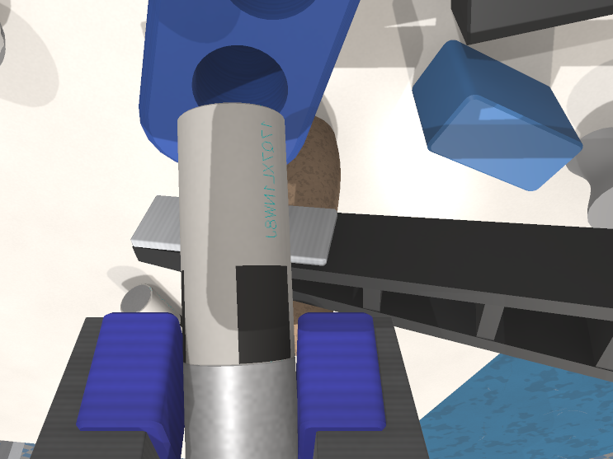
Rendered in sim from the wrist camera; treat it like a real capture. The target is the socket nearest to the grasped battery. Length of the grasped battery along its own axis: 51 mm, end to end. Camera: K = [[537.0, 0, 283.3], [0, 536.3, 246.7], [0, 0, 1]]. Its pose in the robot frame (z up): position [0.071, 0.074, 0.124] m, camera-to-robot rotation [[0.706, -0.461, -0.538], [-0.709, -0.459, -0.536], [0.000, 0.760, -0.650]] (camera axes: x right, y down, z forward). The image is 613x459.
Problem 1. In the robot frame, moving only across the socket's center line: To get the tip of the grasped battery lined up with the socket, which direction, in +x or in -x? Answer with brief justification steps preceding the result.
Move right ≈ 0.8 mm, along [0.59, -0.81, 0.00]
Move away from the camera ≈ 3.9 mm, along [-0.81, -0.59, 0.00]
x: 0.8 × 0.59 + 3.9 × -0.81 = -2.7 mm
Answer: -x

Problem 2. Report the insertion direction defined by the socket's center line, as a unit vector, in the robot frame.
[0.00, 0.00, -1.00]

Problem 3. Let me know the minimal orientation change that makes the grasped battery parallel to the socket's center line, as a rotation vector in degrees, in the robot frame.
[-26, 23, 0]

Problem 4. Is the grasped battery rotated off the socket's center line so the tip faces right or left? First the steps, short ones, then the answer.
Tip at [231, 120]
30 mm back along its center line: [239, 346]
If it were straight, that would be at [211, 305]
The difference has a component of 34.2 px right
At about 8.87 px/mm, that's 34.2 / 8.87 = 3.9 mm
Its back end leans asin(3.9 / 30) = 7° that way, so its tip points left
Answer: Left

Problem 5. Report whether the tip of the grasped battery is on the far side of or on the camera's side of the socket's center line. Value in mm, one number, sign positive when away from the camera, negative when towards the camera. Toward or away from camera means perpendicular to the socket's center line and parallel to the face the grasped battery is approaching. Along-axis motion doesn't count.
-3.9

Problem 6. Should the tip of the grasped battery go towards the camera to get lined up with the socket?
No

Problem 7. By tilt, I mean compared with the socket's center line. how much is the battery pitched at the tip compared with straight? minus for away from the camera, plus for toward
+34°

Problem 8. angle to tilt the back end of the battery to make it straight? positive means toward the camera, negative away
+34°

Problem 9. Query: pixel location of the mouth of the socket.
[240, 89]

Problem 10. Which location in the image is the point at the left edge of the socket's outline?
[191, 83]

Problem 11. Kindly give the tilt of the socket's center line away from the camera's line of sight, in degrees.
33°

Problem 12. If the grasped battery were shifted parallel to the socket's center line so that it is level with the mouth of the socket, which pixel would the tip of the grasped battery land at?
[236, 67]
